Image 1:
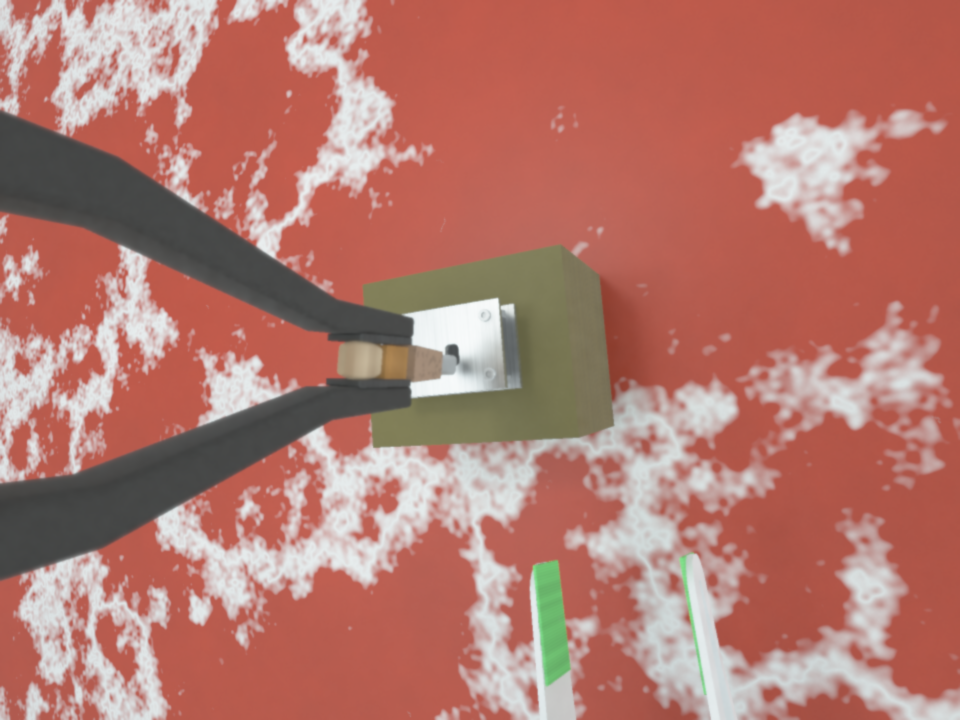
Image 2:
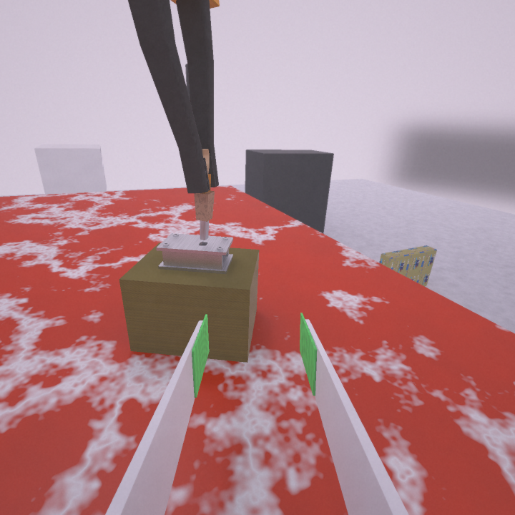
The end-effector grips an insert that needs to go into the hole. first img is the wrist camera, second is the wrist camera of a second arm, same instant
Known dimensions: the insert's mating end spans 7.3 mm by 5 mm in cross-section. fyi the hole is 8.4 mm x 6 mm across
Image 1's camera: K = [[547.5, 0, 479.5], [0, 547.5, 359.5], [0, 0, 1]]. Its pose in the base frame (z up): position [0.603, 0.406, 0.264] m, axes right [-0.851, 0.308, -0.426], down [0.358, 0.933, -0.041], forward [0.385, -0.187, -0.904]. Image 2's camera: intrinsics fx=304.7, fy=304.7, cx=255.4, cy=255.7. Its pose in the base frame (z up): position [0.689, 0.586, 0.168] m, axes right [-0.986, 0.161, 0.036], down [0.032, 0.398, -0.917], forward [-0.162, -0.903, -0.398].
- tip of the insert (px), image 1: [450, 365]
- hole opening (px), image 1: [451, 355]
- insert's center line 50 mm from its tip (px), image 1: [372, 361]
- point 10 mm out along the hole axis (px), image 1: [438, 353]
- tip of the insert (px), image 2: [204, 238]
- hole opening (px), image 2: [203, 243]
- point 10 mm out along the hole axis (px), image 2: [202, 231]
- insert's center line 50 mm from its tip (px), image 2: [204, 170]
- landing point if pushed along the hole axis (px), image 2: [204, 245]
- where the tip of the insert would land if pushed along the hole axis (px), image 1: [457, 365]

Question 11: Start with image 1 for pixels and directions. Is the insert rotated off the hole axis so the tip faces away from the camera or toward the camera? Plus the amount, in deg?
away, 2°

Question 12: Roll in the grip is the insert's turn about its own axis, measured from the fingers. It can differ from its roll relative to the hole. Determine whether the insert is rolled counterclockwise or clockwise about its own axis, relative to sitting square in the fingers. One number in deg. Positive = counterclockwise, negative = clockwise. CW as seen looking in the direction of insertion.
-2

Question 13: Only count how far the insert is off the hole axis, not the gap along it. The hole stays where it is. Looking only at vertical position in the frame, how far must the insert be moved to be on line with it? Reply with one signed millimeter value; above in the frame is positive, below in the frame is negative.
+4 mm

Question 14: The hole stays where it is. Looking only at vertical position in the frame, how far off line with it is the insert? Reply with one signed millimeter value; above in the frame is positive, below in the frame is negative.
-4 mm

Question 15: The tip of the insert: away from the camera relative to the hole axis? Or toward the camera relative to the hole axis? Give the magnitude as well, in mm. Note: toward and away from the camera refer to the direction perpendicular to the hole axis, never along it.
toward, 3 mm

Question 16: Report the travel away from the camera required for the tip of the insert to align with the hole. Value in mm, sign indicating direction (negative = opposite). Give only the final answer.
+3

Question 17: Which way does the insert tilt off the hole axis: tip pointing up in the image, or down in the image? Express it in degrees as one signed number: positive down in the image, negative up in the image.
0
